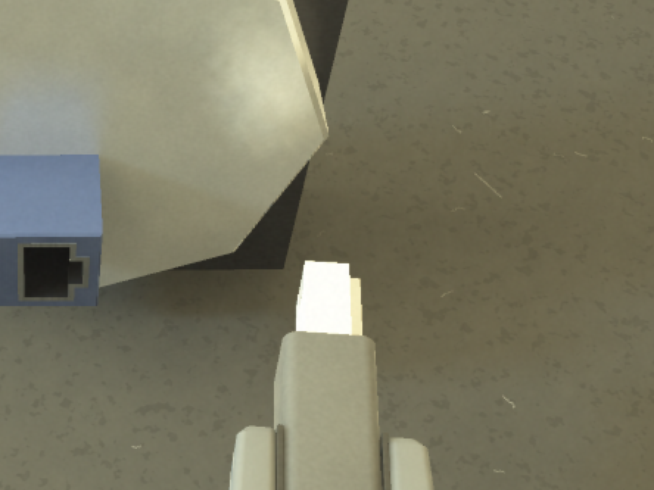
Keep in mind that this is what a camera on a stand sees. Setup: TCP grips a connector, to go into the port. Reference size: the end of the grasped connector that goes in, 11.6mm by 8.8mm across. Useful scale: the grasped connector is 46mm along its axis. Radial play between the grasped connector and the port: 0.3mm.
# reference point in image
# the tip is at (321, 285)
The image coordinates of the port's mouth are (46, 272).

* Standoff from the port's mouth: 1.7 mm
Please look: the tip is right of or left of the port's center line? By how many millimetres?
42.7 mm right
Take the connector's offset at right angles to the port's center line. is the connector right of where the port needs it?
yes
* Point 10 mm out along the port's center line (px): (47, 322)
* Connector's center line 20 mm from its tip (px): (323, 387)
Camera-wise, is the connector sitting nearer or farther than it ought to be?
farther
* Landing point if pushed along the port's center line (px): (320, 277)
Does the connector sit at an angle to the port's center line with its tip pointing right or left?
Right
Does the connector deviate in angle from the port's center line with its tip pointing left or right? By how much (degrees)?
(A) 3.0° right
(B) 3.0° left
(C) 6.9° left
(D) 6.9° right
D
